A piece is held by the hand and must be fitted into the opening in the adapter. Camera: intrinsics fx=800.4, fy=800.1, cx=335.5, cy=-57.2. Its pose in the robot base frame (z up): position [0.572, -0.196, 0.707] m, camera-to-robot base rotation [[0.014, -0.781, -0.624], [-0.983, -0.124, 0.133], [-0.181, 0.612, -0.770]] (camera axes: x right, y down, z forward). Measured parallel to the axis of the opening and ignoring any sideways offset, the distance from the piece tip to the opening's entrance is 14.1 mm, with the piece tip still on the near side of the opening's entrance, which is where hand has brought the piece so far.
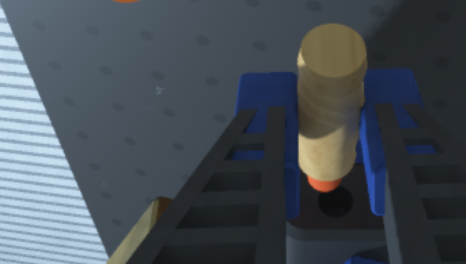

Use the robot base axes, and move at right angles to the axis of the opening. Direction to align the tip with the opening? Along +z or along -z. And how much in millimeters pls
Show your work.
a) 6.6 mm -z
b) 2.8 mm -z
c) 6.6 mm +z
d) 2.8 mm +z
Move right ≈ 2.5 mm, along [-0.02, -0.99, -0.15]
Move farther from the camera ≈ 2.4 mm, along [0.09, 0.14, -0.99]
z: 2.5 × -0.15 + 2.4 × -0.99 = -2.8 mm
Answer: b

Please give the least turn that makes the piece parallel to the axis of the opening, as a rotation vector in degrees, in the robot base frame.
[0, 3, 1]

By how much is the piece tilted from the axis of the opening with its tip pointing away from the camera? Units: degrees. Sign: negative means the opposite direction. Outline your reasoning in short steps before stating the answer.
If it were straight, the piece would be seen about 30° from end-on
It's seen about 27° from end-on
Its tail end leans 30 - 27 = 3° closer to the camera, so its tip points farther from the camera
Answer: 3

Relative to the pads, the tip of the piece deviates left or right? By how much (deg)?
1° left

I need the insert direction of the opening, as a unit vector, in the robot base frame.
[-1.00, 0.03, -0.09]

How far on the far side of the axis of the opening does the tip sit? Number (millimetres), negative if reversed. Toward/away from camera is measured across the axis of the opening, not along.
-2.4

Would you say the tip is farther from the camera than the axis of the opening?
No

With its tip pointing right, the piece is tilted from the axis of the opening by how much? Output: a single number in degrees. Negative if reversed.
-1

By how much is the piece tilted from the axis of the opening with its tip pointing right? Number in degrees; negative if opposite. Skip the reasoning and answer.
-1

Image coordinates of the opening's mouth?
(335,201)

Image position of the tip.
(324,176)

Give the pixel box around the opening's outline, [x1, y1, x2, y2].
[318, 184, 353, 217]

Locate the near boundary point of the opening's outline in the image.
(334,217)

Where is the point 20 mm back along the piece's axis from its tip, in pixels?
(328,124)

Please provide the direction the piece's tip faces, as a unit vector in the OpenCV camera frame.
[-0.04, 0.68, 0.73]

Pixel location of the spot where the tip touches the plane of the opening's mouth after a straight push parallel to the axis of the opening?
(323,211)

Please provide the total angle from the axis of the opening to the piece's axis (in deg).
3
